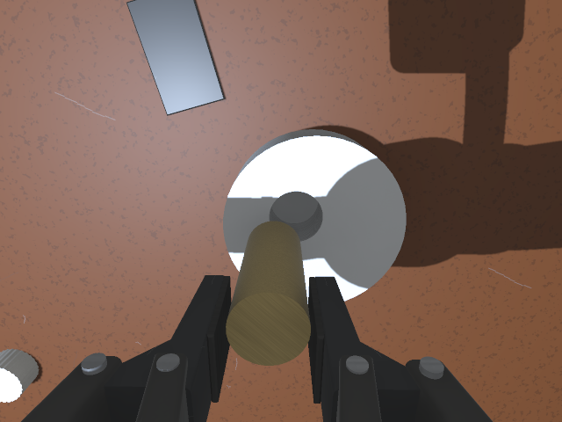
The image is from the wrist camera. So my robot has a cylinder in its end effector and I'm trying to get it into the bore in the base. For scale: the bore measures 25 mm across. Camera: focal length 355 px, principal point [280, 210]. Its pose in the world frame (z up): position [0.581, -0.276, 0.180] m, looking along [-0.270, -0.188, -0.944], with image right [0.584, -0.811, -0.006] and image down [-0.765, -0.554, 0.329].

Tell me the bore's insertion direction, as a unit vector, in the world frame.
[0.00, 0.00, -1.00]
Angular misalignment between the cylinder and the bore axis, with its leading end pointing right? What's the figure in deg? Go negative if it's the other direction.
0
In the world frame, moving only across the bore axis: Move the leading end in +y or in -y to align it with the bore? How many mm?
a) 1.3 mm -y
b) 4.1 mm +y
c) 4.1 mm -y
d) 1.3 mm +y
a
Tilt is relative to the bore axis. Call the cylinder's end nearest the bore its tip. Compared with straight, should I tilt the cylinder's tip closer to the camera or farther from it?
Closer to the camera.
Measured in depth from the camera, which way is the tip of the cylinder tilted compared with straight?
Away from the camera
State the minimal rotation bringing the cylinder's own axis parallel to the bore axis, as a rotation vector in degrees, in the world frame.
[1, -2, 0]
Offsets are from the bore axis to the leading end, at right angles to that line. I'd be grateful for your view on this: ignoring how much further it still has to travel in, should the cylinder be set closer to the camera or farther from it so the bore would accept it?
closer
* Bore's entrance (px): [296, 217]
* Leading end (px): [273, 246]
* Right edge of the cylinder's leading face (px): [300, 246]
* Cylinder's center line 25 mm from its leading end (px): [272, 270]
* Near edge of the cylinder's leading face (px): [273, 220]
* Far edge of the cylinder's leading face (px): [274, 270]
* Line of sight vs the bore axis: 20 deg
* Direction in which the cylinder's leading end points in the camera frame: [0.01, -0.29, 0.96]
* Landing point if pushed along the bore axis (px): [274, 240]
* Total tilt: 2 deg
